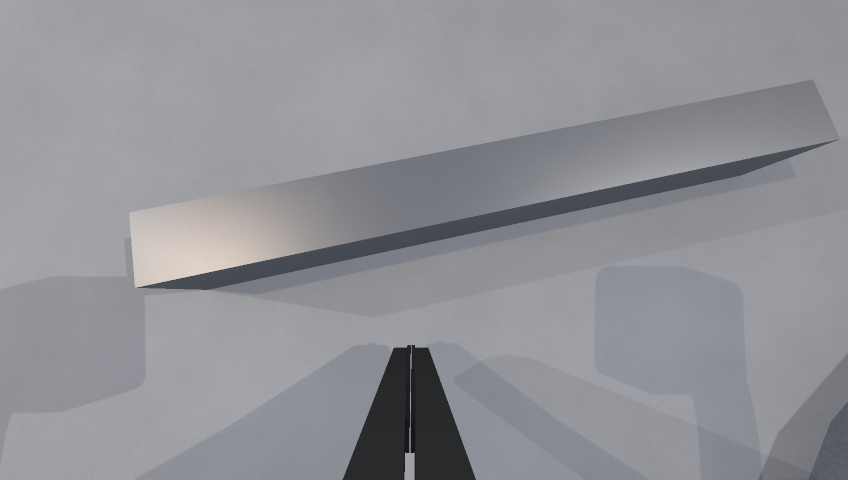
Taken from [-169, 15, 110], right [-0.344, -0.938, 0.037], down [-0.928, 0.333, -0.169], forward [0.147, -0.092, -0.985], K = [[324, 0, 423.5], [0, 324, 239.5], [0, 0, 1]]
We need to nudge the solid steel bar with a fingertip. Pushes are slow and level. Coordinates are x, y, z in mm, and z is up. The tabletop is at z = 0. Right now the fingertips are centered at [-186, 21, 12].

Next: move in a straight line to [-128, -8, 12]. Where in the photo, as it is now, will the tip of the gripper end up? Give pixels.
[434, 150]

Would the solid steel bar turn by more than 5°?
Yes.
